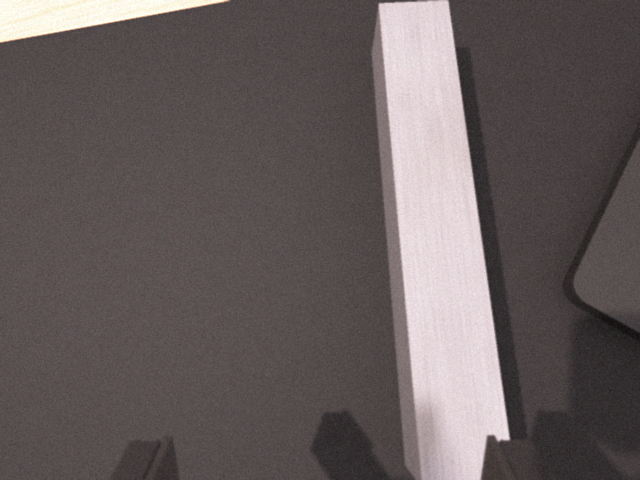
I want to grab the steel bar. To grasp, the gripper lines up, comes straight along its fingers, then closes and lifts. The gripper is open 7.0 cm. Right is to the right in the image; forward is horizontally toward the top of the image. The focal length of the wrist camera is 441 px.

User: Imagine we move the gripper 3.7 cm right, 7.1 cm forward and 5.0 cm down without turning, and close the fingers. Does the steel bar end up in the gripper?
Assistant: Yes
